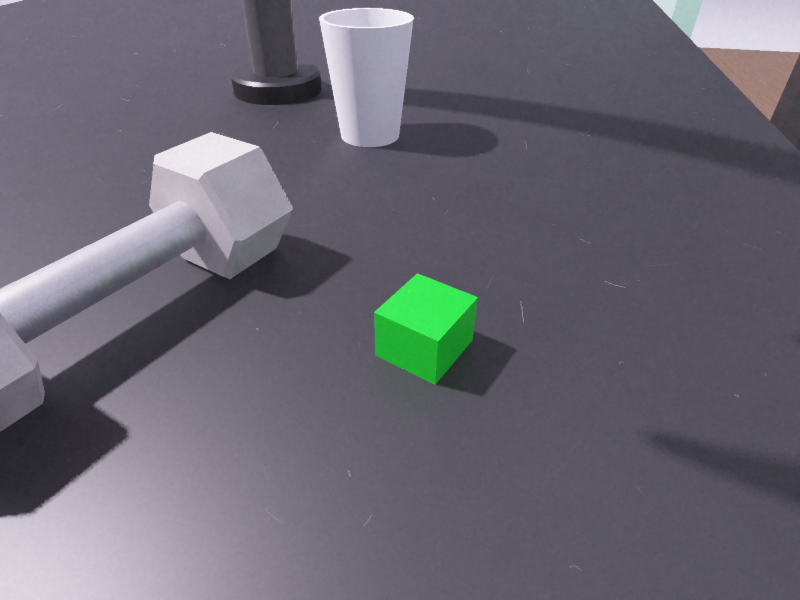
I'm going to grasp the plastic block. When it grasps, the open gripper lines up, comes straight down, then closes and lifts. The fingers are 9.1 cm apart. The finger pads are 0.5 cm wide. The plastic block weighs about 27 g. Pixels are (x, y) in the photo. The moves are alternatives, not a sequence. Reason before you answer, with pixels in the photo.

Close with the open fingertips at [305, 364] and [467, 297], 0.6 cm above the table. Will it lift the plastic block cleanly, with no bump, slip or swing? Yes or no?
Way in: clear.
The fingers overlap it by 2.0 cm from their tips.
They meet a corner or a slope.
That's too steep for friction to hold.
Answer: No

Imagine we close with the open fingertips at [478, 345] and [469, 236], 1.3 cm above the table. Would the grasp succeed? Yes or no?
Way in: clear.
The fingers overlap it by 1.4 cm from their tips.
They only catch its edge, so the first finger pushes it aside.
Answer: No
